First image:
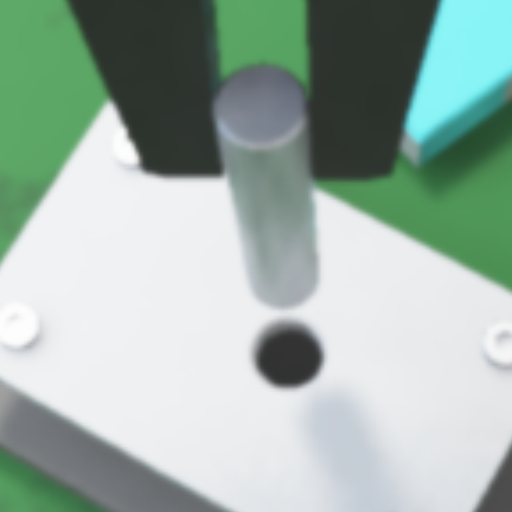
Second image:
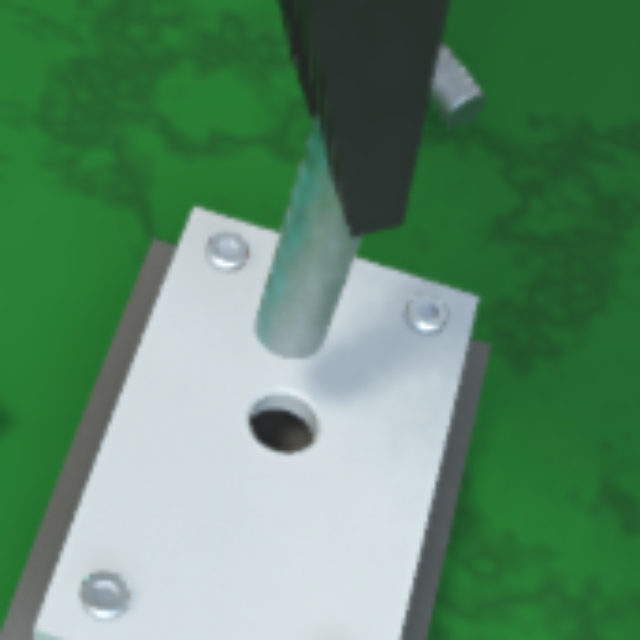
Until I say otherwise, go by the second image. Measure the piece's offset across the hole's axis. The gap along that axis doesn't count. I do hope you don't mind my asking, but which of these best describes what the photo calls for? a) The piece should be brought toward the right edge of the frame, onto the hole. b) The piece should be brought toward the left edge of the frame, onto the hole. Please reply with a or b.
a

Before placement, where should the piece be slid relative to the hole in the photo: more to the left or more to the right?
It should be slid more to the right.

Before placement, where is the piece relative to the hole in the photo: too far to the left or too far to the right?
It's too far to the left.

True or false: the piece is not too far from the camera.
True

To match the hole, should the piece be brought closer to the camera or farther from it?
Farther

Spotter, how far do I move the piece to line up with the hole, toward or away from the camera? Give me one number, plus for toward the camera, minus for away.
-1 mm
